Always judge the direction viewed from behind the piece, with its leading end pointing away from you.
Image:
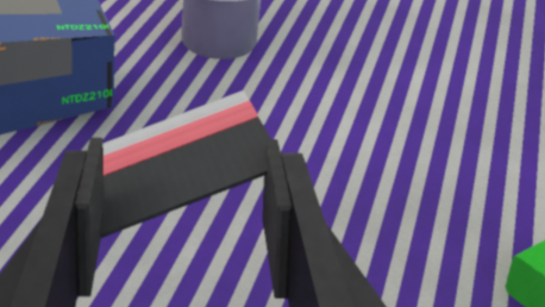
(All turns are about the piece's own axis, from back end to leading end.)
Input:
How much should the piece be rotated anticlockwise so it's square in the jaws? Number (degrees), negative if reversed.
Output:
-19
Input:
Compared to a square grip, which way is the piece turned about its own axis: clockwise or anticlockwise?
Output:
anticlockwise
